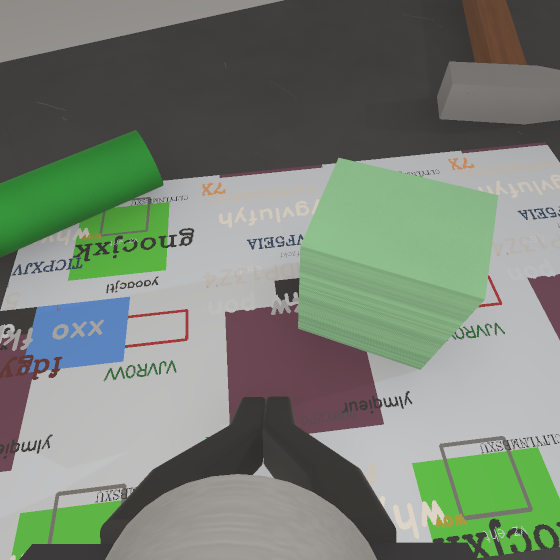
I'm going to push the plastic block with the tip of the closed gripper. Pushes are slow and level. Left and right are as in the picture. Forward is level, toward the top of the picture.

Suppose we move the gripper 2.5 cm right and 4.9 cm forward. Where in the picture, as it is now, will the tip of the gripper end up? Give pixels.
(321, 305)

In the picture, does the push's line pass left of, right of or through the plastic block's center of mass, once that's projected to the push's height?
Left of it

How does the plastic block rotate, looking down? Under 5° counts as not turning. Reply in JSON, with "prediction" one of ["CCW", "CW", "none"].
{"prediction": "CW"}
